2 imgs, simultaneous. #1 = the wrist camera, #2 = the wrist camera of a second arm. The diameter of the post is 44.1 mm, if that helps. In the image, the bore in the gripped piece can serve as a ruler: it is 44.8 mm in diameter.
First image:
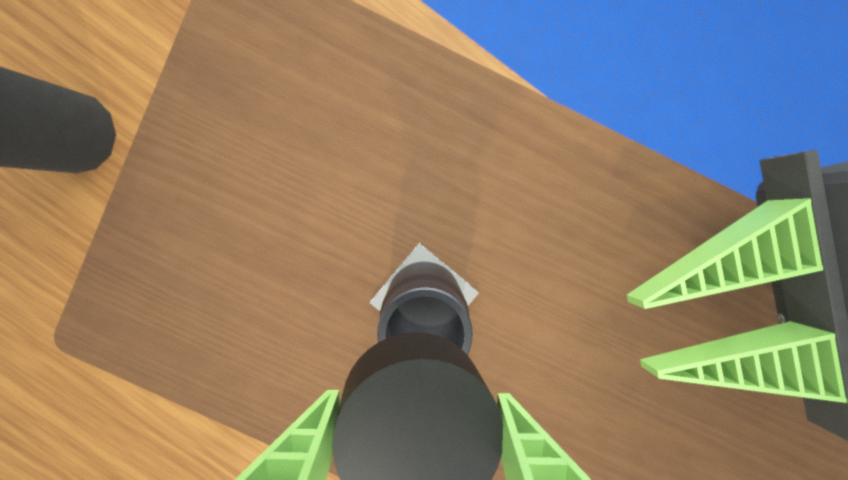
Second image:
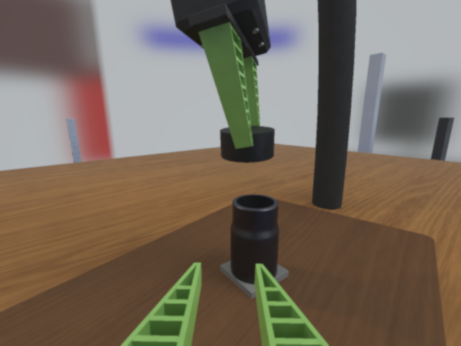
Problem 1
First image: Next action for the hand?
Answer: Tilt the gripped piece's tail end 6° left, pivoting on its leading end. Shift the gripped piece 0.0041 m right and 0.0089 m to the near side. Then slide it straight on.
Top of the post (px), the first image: [424, 335]
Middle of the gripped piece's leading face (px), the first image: [413, 401]
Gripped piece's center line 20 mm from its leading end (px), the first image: [418, 434]
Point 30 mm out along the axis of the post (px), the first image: [425, 361]
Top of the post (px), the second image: [255, 201]
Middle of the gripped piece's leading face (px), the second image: [247, 155]
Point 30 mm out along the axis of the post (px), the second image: [255, 170]
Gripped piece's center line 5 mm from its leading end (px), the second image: [247, 150]
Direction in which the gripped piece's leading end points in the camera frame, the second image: [0.03, 0.94, 0.33]
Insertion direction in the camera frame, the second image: [0.01, 0.97, 0.24]
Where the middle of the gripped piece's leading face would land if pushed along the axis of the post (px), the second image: [246, 199]
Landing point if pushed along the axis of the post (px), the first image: [415, 354]
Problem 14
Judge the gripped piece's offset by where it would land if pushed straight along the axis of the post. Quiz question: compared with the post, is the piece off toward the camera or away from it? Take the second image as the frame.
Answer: Away from it
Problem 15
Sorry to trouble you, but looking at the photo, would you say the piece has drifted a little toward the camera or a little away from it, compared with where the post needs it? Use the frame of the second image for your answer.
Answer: away
